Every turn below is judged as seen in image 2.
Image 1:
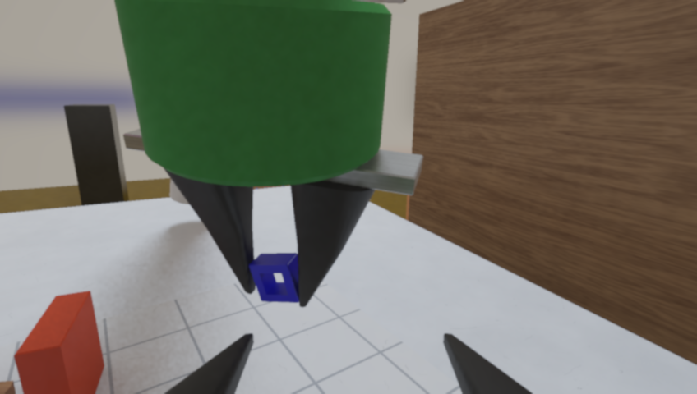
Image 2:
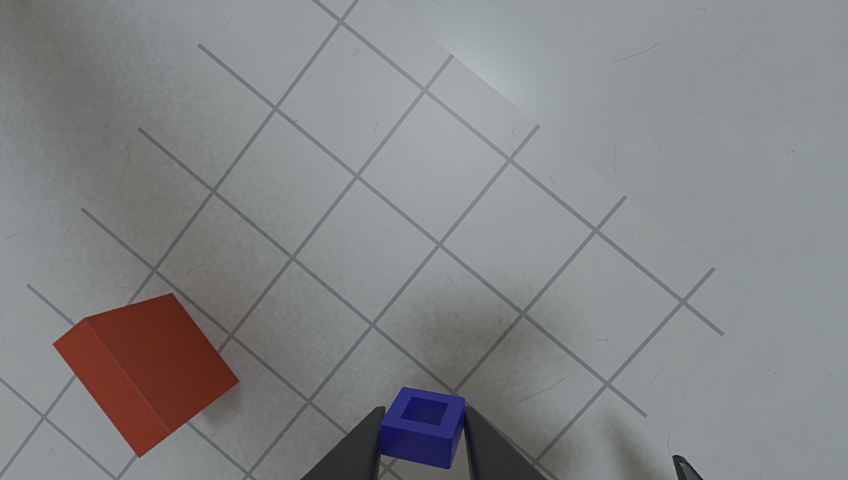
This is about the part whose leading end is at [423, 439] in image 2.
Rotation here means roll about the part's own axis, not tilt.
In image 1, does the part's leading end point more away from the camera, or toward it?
toward
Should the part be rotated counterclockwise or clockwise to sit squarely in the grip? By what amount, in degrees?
counterclockwise, 16°
